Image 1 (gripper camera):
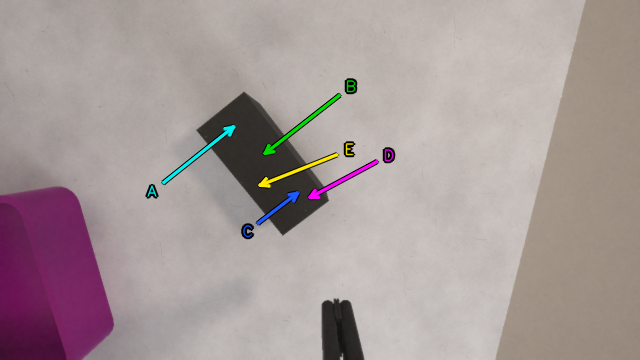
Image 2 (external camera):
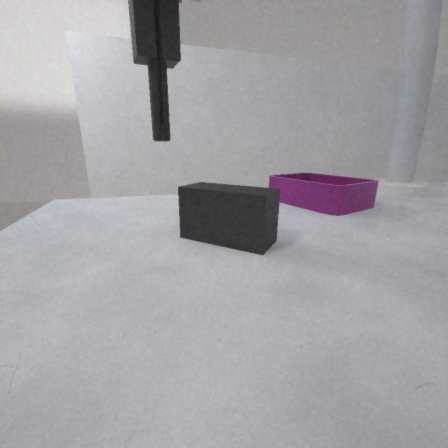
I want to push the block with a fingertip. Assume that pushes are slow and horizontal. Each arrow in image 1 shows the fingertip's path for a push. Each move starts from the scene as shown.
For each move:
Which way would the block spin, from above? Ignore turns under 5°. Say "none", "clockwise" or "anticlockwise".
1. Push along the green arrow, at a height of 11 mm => anticlockwise
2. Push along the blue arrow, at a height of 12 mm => anticlockwise
